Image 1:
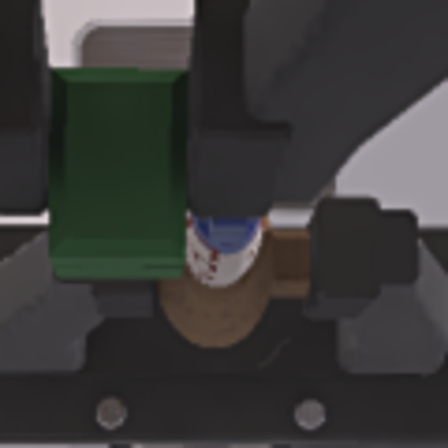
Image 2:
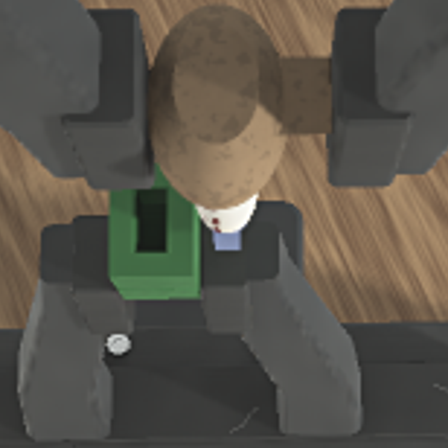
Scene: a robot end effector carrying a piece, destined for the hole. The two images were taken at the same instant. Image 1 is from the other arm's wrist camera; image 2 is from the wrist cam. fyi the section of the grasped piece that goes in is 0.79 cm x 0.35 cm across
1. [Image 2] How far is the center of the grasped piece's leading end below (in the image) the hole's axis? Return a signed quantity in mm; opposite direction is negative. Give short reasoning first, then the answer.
Tip at (227, 222), hole at (151, 219)
Gap along the axis ≈ 1.3 mm
Pushed straight in, it lands at (228, 224)
Its miss has a component of 4.4 px toward the bottom of the picture
Scale that way ≈ 7.04 px/mm
Offset = 4.4 / 7.04 = 0.6 mm
=> 0.6

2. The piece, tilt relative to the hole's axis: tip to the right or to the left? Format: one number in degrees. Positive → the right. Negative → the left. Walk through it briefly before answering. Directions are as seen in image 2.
Tip at (227, 222)
50 mm back along its center line: (219, 118)
If it were straight, that would be at (213, 136)
The difference has a component of 5.2 px to the right
At about 9.31 px/mm, that's 5.2 / 9.31 = 0.6 mm
Its rear end leans asin(0.6 / 50) = 1° that way, so its tip points to the left
=> -1

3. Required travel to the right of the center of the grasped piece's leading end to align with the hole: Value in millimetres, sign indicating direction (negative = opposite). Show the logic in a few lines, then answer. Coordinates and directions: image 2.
Tip at (227, 222), hole at (151, 219)
Gap along the axis ≈ 1.3 mm
Pushed straight in, it lands at (228, 224)
Its miss has a component of 76.8 px to the right
Scale that way ≈ 7.18 px/mm
Offset = 76.8 / 7.18 = 10.7 mm
=> -10.7

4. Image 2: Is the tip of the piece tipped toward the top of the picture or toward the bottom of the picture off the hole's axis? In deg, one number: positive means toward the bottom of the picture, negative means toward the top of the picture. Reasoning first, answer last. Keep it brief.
Tip at (227, 222)
50 mm back along its center line: (219, 118)
If it were straight, that would be at (213, 136)
The difference has a component of 18.3 px toward the top of the picture
At about 9.02 px/mm, that's 18.3 / 9.02 = 2.0 mm
Its rear end leans asin(2.0 / 50) = 2° that way, so its tip points toward the bottom of the picture
=> 2
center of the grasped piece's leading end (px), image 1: (231, 187)
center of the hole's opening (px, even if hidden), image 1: (119, 193)
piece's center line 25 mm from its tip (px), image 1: (222, 225)
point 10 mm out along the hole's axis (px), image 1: (120, 205)
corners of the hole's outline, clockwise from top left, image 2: (135, 188), (167, 188), (167, 250), (135, 250)
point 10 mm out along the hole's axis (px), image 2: (145, 205)
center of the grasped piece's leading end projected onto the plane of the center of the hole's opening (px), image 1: (231, 186)

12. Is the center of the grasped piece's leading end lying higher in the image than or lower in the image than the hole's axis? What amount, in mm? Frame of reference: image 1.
higher, 0.8 mm

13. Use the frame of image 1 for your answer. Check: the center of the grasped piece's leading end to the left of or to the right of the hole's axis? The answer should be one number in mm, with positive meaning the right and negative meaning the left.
10.7

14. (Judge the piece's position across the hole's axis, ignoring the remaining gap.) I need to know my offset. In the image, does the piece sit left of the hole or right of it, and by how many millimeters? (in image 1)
Right of it, 10.7 mm
